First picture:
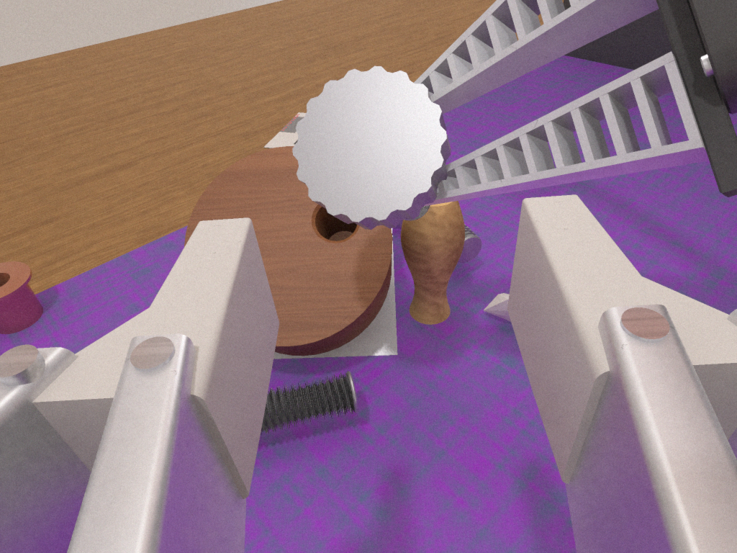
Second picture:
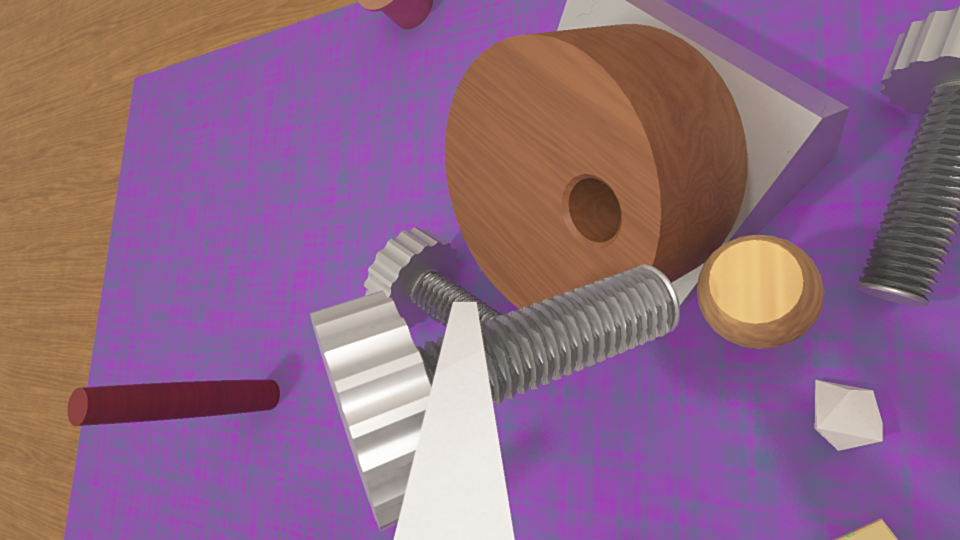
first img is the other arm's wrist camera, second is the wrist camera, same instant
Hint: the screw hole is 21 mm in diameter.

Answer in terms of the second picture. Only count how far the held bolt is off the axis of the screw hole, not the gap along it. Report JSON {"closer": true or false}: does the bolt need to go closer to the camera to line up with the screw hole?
{"closer": false}

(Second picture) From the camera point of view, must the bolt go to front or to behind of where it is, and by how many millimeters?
To behind, 19.0 mm

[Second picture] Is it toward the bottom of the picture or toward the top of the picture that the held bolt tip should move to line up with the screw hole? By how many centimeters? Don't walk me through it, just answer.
Up, 3.08 cm

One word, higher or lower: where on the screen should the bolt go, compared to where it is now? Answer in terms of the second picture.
higher

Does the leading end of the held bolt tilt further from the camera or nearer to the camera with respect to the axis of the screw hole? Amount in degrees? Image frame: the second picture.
Nearer, 14°
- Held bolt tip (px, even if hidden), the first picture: (410, 200)
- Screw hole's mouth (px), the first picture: (336, 219)
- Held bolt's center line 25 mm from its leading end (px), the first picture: (401, 188)
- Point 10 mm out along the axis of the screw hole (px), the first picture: (334, 212)
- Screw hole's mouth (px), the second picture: (590, 212)
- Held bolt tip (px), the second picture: (655, 298)
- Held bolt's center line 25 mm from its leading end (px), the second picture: (577, 328)
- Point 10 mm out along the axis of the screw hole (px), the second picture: (569, 220)
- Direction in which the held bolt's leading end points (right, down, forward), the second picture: [0.90, -0.29, 0.33]
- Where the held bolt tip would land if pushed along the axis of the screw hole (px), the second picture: (683, 282)
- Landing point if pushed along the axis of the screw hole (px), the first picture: (409, 210)
